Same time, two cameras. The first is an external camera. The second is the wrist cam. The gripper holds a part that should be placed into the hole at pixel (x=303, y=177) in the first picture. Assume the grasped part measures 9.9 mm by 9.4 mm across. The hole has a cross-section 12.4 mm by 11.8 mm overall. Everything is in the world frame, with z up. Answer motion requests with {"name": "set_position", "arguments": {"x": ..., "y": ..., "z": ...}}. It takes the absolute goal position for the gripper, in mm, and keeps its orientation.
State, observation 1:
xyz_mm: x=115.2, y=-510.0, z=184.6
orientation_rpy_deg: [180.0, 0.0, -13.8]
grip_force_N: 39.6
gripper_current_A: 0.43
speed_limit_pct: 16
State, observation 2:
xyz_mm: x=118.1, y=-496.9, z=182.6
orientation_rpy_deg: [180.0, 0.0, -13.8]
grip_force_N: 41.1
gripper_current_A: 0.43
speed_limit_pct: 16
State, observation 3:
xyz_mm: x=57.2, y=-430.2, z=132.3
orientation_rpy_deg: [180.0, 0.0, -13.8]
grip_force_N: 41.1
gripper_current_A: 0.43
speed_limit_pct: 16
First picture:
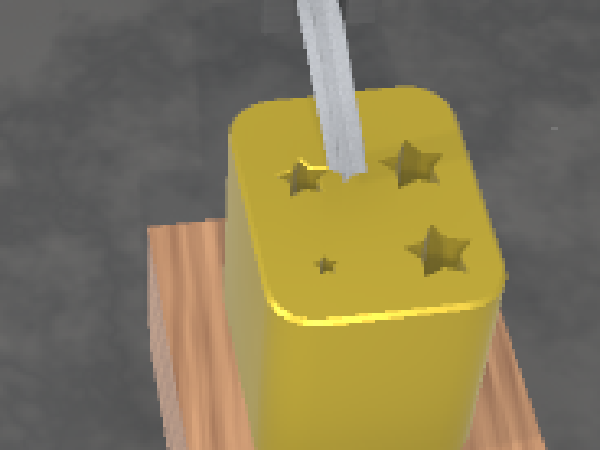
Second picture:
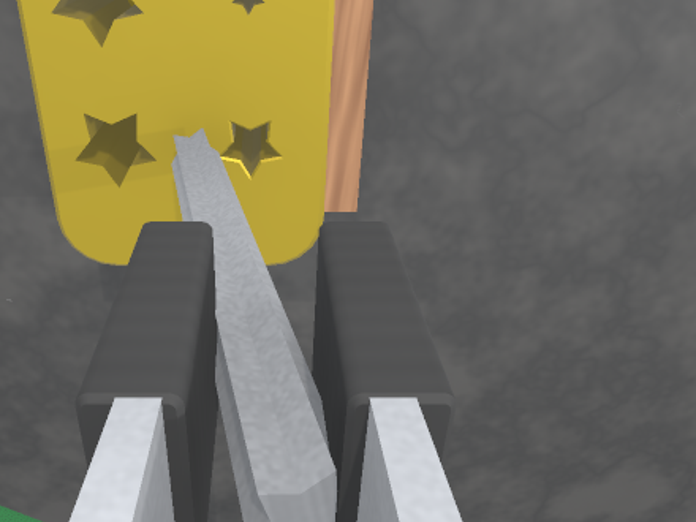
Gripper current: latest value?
0.43 A

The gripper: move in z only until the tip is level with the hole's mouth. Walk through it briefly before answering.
Now at x=57.2, y=-430.2, z=132.3
Move by x=0.0, y=0.0, z=-2.8
x: 57.2 + 0.0 = 57.2
y: -430.2 + 0.0 = -430.2
z: 132.3 - 2.8 = 129.5
=> {"name": "set_position", "arguments": {"x": 57.2, "y": -430.2, "z": 129.5}}

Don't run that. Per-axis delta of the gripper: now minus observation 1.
x=-58.0, y=79.8, z=-52.3
